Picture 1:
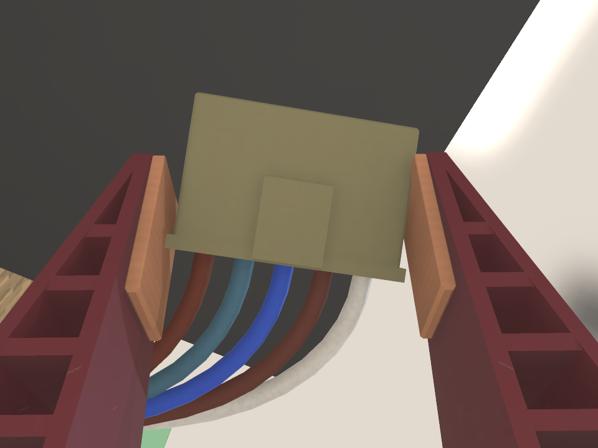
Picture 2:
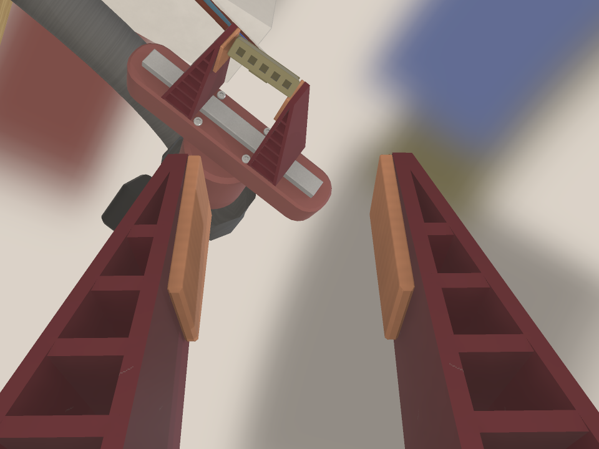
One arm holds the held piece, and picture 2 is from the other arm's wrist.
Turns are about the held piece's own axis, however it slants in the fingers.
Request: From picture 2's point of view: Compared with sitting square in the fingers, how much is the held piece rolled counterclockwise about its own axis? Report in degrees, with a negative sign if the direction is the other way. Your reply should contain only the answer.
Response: 3
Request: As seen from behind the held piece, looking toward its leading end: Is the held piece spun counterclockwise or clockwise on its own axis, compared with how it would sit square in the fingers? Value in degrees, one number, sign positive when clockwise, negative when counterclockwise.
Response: 3
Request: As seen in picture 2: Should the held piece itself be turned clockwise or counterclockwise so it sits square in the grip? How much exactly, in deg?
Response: clockwise, 3 degrees
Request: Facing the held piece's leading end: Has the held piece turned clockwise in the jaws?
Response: no
